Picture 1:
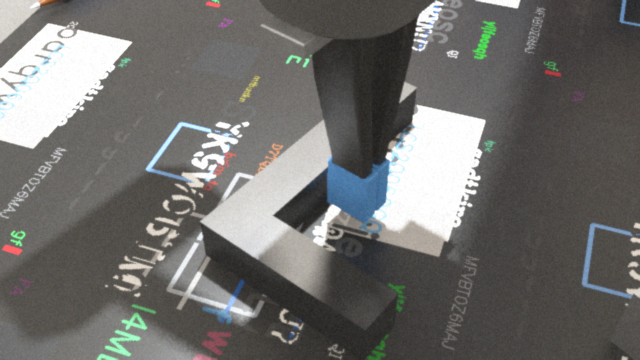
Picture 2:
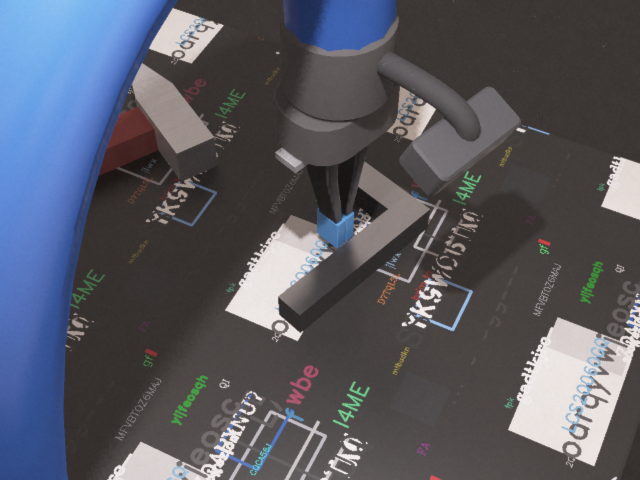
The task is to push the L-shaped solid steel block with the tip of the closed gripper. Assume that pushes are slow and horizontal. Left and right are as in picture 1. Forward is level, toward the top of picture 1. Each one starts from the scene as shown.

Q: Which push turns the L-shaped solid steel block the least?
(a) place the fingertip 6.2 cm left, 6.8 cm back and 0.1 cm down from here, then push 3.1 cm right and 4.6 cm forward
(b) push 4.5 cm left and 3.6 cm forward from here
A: (a)

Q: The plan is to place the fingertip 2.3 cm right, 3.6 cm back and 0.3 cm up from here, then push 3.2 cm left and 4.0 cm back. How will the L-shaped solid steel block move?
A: It slides, and turns clockwise by about 25° (seen from above).

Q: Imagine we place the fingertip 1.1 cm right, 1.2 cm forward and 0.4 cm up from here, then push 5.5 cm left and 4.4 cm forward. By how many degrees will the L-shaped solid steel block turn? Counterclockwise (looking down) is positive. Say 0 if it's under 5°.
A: 40

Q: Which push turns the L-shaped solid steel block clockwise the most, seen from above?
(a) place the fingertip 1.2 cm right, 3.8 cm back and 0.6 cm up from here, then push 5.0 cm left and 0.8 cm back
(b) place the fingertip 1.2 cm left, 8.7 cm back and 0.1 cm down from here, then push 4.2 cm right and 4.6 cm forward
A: (a)

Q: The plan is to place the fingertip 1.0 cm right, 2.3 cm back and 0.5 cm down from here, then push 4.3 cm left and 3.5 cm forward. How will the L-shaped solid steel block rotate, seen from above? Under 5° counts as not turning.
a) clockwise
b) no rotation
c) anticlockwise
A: b

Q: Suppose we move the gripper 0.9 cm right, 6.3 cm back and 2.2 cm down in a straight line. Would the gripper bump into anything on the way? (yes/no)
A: yes
